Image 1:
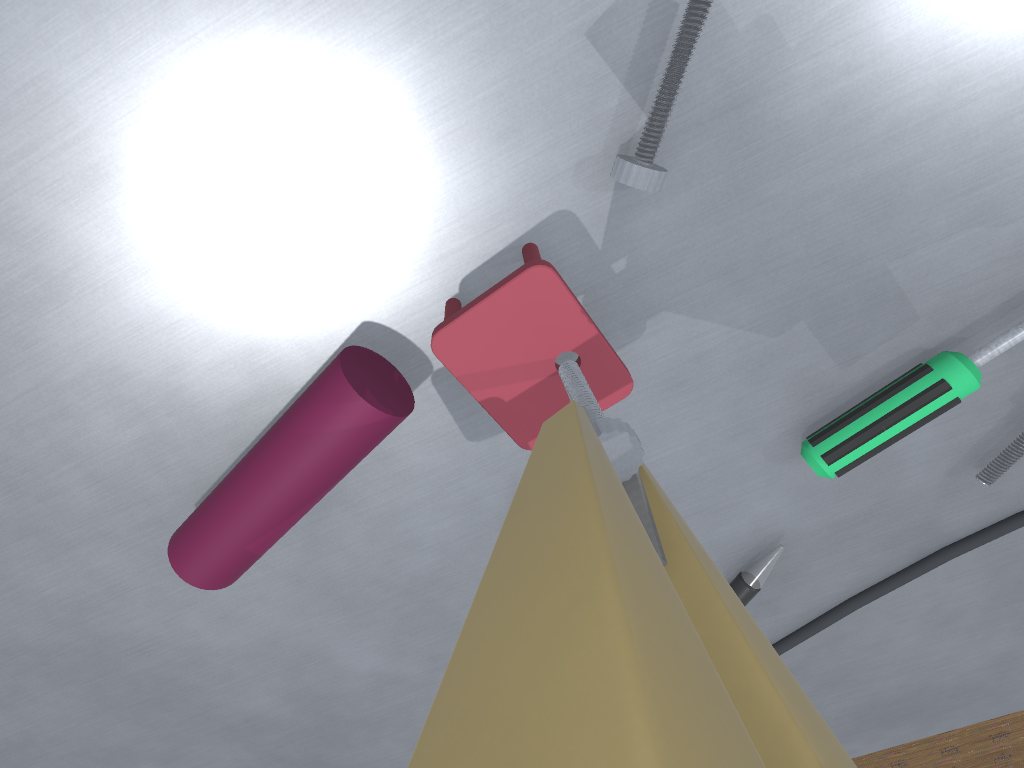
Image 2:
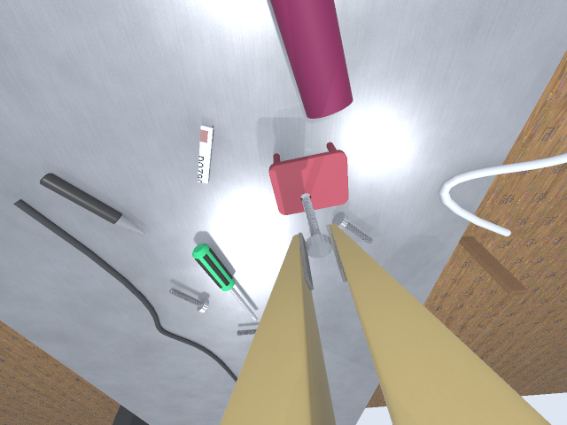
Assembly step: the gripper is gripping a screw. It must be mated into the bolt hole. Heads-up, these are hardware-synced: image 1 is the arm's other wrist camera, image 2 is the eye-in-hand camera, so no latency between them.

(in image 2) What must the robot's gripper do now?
Tilt the screw's tail end 5.7° toward the viewer, pivoting on its tip. Then slide it straight in.
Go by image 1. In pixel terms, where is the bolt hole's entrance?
(568, 362)
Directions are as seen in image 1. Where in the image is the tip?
(568, 369)
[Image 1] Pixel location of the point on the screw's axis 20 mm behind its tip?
(585, 404)
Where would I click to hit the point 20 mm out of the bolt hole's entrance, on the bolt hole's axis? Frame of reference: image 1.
(579, 402)
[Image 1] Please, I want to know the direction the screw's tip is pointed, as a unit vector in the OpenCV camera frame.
[-0.12, -0.46, 0.88]
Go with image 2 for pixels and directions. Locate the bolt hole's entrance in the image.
(305, 197)
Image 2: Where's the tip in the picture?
(306, 199)
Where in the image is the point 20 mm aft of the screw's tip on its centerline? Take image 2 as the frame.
(311, 220)
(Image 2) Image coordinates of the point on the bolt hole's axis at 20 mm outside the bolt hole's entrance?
(310, 215)
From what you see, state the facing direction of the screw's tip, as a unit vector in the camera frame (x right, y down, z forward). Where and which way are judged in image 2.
[-0.10, -0.66, 0.74]
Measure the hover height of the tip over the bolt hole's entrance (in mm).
3.1
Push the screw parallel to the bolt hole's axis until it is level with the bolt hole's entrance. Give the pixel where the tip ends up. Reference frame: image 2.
(305, 197)
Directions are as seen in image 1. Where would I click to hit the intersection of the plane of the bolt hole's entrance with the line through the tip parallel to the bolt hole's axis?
(566, 363)
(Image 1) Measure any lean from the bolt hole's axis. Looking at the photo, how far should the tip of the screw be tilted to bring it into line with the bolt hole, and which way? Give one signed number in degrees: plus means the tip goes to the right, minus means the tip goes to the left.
4.8°
